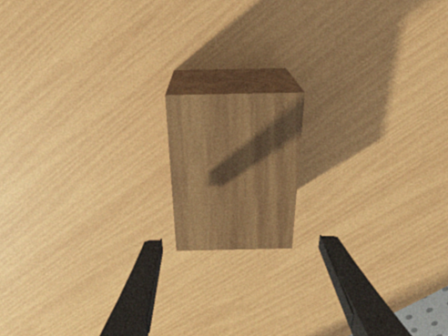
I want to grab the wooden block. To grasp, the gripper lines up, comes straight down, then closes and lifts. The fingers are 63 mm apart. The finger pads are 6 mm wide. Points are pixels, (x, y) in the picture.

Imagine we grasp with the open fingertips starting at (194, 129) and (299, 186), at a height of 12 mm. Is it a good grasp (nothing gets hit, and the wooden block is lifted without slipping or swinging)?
No.
